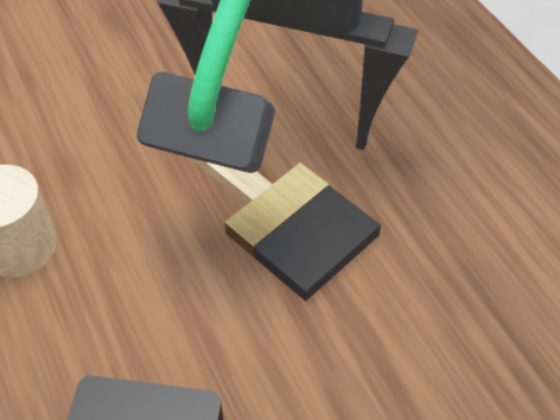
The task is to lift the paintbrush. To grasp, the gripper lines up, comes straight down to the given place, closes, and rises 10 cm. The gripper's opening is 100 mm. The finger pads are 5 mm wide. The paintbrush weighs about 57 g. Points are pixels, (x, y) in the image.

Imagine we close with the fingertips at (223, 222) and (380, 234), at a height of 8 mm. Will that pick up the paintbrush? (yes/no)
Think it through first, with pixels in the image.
Way in: clear.
The fingers overlap it by 5 mm from their tips.
Width at the pads: 95 mm
Once gripped, the pads press on it about 30° from head-on.
Weight: about 57 g
Center of mass: (269, 202), 26 mm horizontally from the middle of where it's gripped
The pads can hold that.
Answer: yes
